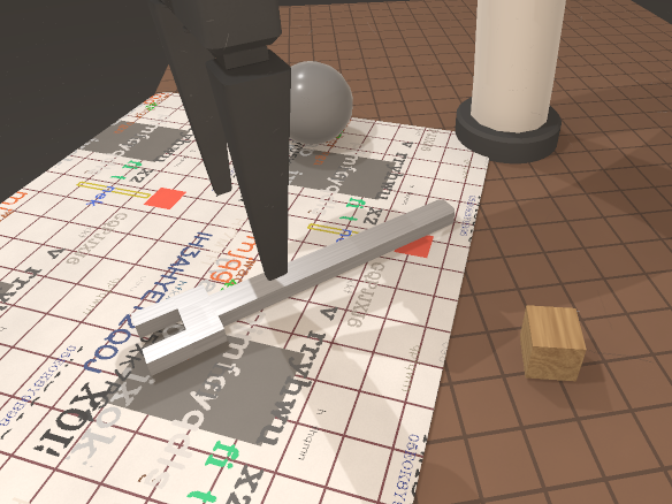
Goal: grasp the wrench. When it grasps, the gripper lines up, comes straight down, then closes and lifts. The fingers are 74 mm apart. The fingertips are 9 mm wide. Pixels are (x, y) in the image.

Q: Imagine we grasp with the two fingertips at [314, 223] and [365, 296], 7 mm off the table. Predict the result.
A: It's held firmly, and lifts cleanly.
